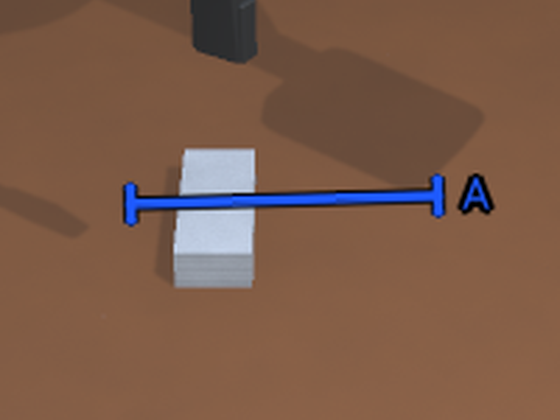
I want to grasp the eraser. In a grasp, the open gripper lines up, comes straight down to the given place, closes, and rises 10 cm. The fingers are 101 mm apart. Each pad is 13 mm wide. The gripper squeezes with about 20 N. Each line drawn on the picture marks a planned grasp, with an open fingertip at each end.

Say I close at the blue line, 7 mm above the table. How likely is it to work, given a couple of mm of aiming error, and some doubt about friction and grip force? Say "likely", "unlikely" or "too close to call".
likely
